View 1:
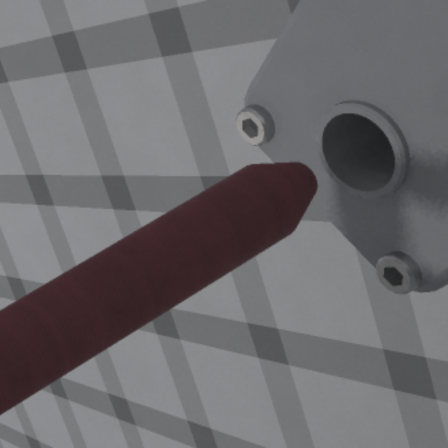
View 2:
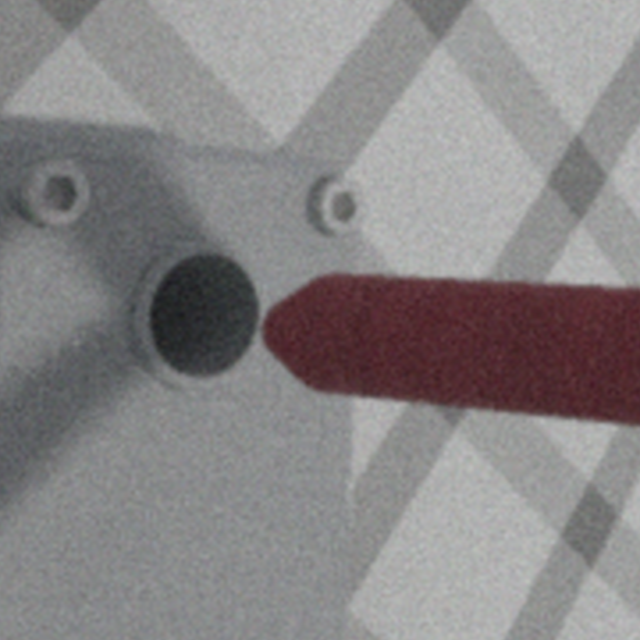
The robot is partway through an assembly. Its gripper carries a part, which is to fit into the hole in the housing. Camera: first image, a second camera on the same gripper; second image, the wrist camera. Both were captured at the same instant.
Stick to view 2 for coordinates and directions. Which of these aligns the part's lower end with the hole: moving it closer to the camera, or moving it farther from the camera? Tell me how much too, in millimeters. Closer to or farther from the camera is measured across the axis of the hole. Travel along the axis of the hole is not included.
Closer, 0.7 mm

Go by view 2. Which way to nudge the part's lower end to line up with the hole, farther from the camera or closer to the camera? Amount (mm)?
Closer, 0.7 mm

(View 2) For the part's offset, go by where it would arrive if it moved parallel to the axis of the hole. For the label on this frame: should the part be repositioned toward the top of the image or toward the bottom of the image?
Top

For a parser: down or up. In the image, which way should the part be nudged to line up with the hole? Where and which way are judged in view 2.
up
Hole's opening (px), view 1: [357, 152]
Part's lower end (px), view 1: [301, 180]
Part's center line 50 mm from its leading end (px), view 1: [19, 350]
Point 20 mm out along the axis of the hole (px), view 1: [256, 214]
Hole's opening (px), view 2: [206, 315]
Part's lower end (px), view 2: [285, 329]
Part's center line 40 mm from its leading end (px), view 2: [605, 354]
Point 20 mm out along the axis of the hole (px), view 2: [343, 325]
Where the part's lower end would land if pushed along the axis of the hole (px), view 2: [211, 323]
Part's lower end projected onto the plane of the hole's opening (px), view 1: [356, 146]
